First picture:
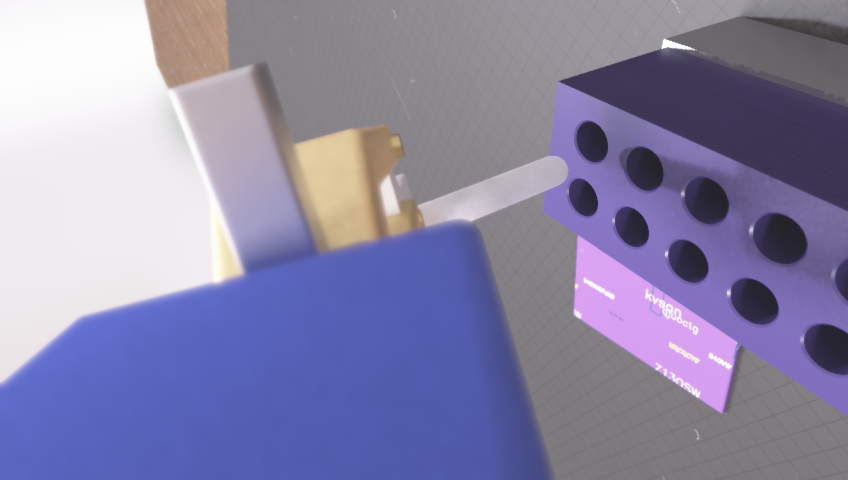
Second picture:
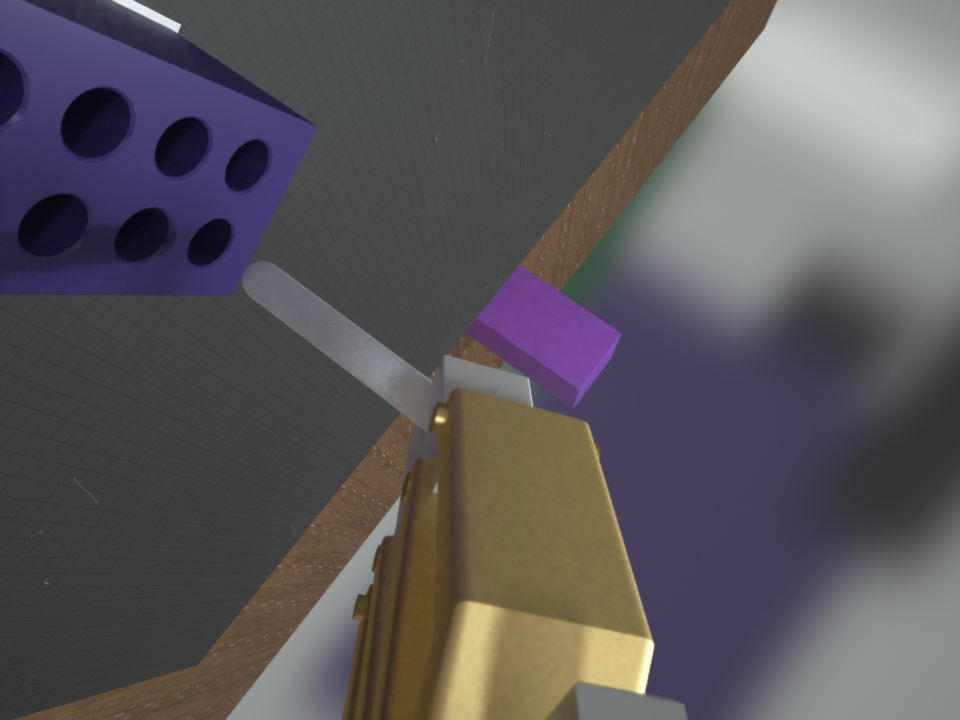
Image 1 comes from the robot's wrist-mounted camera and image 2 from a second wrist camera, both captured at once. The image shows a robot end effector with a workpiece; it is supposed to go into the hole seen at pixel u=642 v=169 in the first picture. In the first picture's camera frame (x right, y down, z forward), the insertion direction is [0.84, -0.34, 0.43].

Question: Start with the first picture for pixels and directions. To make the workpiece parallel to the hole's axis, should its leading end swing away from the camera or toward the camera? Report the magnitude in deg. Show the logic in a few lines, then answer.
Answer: If it were straight, the workpiece would be seen about 50° from end-on
It's seen about 50° from end-on
Its rear end leans 50 - 50 = 0°
=> 0 degrees
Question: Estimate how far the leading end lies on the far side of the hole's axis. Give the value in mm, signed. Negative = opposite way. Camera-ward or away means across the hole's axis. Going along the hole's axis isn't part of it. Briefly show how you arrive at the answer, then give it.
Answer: The first picture: leading end at [563, 166], hole at [642, 169]
The second picture: leading end at [249, 270], hole at [144, 237]
Let g be the gap along the axis, d the offset away from the first picture's camera, and s the offset downward in the first picture
s ≈ -9.0 mm
In the first picture it looks 18.4 mm out along the axis: 0.7 g + 0.72 d + 0.03 s = 18.4
In the second picture it looks -7.8 mm across the axis (down is positive): -0.91 d - 0.41 s = -7.8
Solving: g = 13.7 mm, d = 12.6 mm
=> 12.6
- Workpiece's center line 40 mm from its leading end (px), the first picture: [445, 213]
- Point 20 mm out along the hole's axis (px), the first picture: [589, 193]
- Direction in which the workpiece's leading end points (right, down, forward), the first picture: [0.84, -0.34, 0.43]
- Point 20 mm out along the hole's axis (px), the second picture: [217, 293]
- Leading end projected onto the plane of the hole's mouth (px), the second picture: [203, 236]
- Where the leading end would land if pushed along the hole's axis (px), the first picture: [599, 152]
